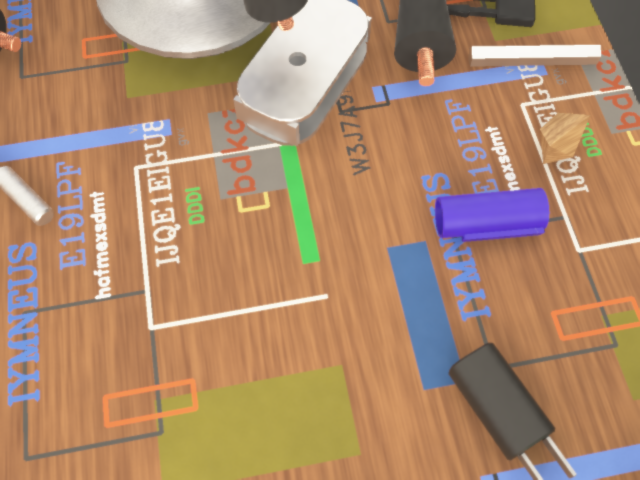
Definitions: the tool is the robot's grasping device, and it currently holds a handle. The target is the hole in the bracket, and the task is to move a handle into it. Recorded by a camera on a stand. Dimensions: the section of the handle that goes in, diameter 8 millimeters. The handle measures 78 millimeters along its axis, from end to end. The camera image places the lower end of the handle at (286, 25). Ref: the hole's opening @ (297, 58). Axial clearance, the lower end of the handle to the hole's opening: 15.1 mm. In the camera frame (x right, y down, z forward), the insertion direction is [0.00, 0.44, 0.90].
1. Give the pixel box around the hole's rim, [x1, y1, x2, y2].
[288, 51, 306, 66]
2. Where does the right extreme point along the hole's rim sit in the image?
(306, 58)
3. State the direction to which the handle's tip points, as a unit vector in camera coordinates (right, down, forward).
[0.20, 0.45, 0.87]
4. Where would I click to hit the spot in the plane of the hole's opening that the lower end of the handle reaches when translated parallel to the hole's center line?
(288, 46)
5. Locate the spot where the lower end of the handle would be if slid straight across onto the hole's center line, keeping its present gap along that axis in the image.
(296, 38)
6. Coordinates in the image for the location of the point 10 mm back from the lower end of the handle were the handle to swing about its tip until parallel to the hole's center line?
(285, 10)
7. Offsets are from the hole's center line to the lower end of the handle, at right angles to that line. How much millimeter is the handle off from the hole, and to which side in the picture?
4.4 mm to the left
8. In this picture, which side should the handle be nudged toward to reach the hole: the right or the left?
It should be nudged toward the right.
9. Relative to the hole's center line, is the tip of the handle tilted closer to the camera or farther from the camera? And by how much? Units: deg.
2 degrees closer
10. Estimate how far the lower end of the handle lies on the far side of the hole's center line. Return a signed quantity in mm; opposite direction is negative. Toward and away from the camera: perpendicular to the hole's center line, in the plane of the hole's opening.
8.5
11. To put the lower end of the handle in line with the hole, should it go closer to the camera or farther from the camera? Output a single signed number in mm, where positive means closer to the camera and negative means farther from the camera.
8.5
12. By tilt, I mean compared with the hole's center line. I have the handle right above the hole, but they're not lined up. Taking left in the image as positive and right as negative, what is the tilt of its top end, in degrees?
11°
